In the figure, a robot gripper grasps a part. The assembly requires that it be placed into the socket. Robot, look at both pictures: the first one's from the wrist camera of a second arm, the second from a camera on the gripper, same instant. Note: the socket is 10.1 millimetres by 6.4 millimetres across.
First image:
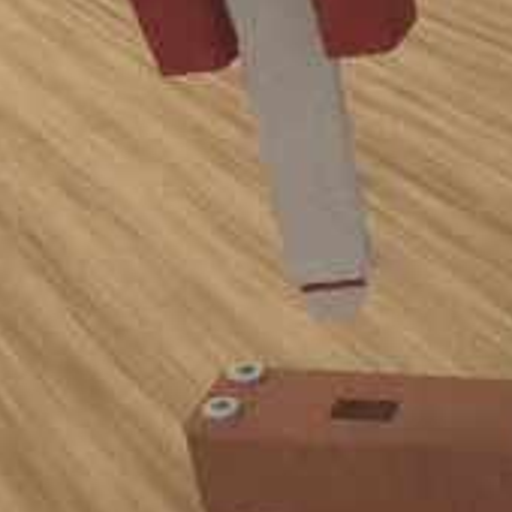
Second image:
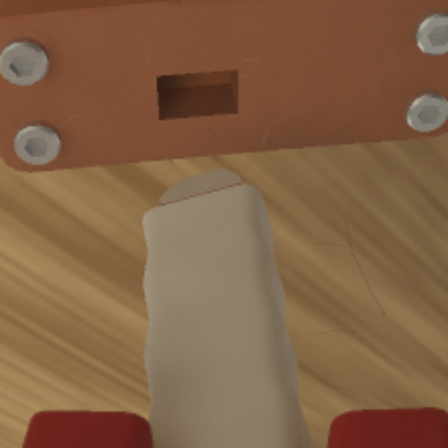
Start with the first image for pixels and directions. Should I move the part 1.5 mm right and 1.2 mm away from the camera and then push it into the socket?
Not yet. Tilt the part's rear end 3 degrees right, pivoting on its tip. Roll it 15 degrees clockwise, as seen from its rear end. Then make that move, and guide it straight in.
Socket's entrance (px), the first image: (364, 409)
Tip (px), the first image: (340, 315)
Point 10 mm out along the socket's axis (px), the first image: (355, 350)
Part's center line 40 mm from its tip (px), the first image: (282, 21)
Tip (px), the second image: (204, 183)
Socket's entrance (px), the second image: (198, 95)
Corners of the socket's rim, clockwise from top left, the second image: (156, 76), (238, 69), (238, 113), (159, 120)
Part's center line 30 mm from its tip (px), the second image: (226, 400)
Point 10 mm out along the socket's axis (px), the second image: (206, 139)
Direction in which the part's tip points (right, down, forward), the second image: [-0.09, -0.63, 0.77]
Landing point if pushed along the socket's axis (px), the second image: (190, 106)
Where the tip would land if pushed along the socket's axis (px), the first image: (355, 414)
